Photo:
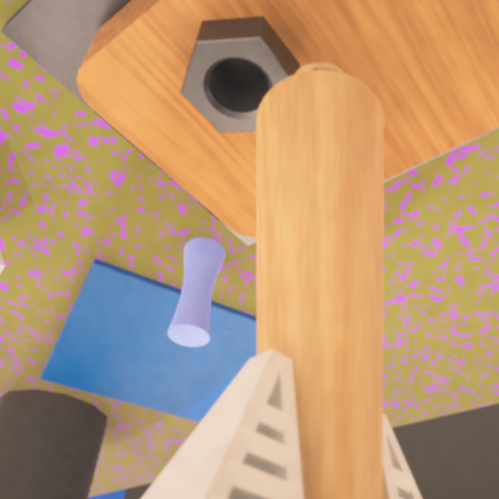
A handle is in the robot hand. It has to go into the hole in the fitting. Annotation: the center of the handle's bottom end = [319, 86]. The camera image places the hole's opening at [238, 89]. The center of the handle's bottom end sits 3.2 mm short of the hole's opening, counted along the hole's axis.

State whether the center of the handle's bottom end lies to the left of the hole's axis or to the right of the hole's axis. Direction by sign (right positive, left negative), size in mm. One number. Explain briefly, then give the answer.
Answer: Tip at [319, 86], hole at [238, 89]
Gap along the axis ≈ 3.2 mm
Pushed straight in, it lands at [320, 79]
Its miss has a component of 80.0 px right
Scale that way ≈ 3.75 px/mm
Offset = 80.0 / 3.75 = 21.3 mm
Answer: 21.3
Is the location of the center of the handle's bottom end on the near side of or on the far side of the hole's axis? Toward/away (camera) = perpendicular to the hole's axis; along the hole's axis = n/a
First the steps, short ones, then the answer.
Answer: Tip at [319, 86], hole at [238, 89]
Gap along the axis ≈ 3.2 mm
Pushed straight in, it lands at [320, 79]
Its miss has a component of 22.7 px to the near side
Scale that way ≈ 3.31 px/mm
Offset = 22.7 / 3.31 = 6.9 mm
Answer: Near side
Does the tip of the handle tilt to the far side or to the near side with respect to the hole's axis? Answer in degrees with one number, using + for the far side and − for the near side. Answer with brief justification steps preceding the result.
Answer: Tip at [319, 86]
50 mm back along its center line: [319, 234]
If it were straight, that would be at [312, 228]
The difference has a component of 4.9 px to the far side
At about 3.24 px/mm, that's 4.9 / 3.24 = 1.5 mm
Its rear end leans asin(1.5 / 50) = 2° that way, so its tip points to the near side
Answer: -2
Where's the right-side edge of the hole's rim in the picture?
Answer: [268, 94]
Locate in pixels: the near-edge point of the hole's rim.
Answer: [240, 61]
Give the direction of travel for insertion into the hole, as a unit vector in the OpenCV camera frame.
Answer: [0.05, -0.82, 0.57]
